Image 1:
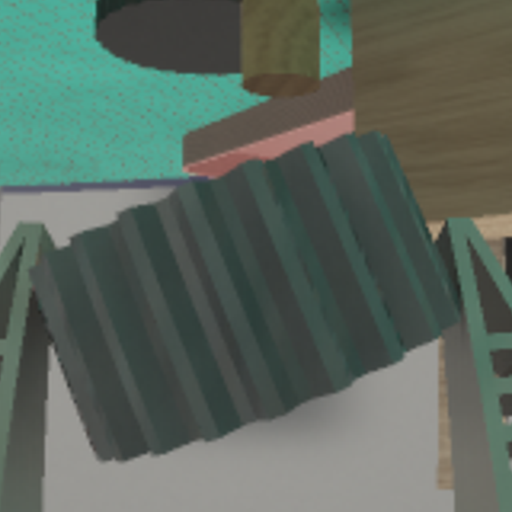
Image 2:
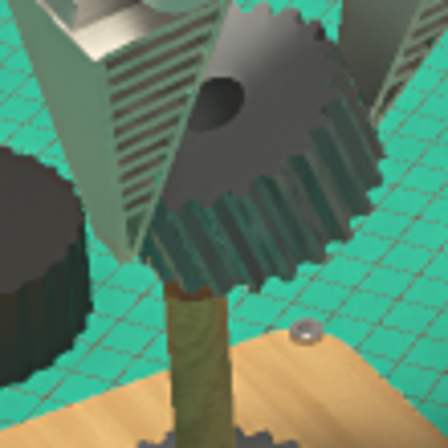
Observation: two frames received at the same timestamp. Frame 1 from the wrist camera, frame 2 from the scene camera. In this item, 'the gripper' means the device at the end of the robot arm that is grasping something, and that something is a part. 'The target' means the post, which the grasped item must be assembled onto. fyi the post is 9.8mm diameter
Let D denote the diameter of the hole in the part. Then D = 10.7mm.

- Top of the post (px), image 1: x=280, y=85
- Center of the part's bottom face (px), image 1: x=210, y=214
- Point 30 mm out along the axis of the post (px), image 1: x=279, y=336
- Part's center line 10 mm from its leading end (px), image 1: x=245, y=300
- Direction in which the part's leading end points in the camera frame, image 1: [-0.37, -0.89, 0.27]
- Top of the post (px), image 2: x=194, y=283
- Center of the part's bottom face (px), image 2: x=257, y=190
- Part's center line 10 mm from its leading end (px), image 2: x=234, y=147
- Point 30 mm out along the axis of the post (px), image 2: x=182, y=116
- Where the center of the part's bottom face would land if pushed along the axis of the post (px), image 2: x=262, y=282
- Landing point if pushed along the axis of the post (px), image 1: x=214, y=65
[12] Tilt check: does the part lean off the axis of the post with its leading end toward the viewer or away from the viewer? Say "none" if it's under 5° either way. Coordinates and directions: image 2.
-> Away
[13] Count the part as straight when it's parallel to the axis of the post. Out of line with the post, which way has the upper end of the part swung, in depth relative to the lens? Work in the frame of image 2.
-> Toward the lens
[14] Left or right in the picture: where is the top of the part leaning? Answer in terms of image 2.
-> Left
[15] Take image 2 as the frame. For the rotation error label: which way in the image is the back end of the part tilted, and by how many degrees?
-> Left, 18°
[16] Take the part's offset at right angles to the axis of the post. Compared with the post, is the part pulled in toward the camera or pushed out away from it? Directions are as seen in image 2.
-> Pulled in
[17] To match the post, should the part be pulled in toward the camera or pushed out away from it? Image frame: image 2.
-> Pushed out
